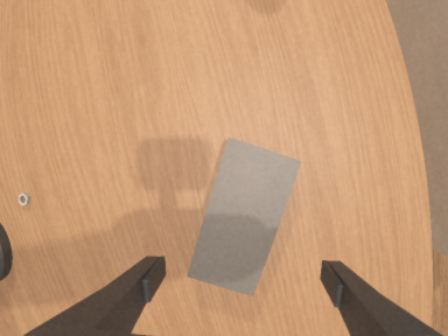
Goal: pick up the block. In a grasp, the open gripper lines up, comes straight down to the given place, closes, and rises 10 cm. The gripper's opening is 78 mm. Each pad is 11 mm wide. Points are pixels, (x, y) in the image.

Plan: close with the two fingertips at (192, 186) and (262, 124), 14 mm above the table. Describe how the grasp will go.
It slips out as the fingers close.
